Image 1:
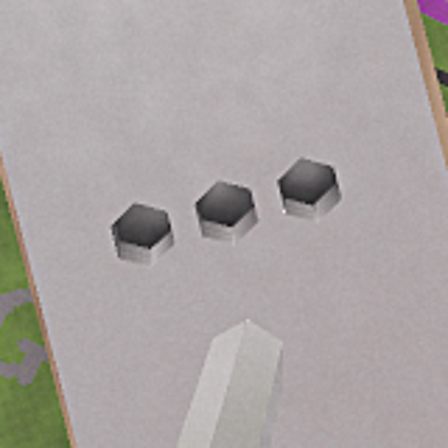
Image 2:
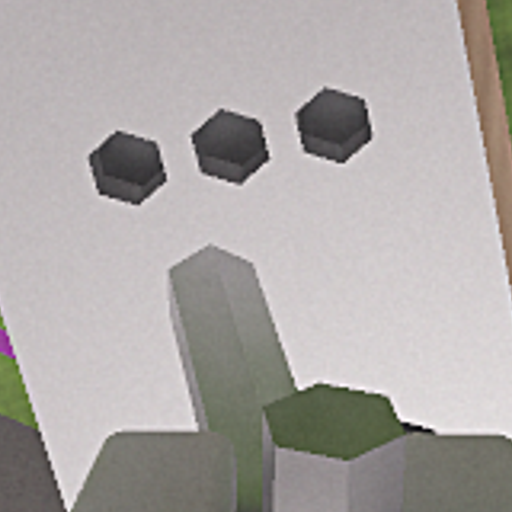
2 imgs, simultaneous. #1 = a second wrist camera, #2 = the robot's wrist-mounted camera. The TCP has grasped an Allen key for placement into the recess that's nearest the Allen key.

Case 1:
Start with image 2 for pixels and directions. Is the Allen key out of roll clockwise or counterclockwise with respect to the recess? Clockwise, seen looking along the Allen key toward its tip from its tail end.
clockwise
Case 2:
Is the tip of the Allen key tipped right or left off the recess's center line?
left
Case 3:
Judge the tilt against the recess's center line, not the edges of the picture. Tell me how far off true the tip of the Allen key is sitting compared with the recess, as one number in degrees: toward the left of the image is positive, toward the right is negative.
11°
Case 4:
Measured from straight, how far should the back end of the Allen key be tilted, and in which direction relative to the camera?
2°, toward the camera
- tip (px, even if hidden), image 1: (248, 358)
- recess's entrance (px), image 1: (226, 212)
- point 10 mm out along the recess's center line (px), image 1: (231, 246)
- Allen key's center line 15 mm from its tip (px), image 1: (229, 429)
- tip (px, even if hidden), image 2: (210, 285)
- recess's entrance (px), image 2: (230, 147)
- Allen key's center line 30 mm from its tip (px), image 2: (271, 489)
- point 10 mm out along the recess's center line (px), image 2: (226, 182)
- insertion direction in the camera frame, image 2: [-0.04, -0.44, 0.90]
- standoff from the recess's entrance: 35 mm
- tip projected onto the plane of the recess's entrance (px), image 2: (228, 140)
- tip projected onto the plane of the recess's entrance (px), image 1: (227, 218)
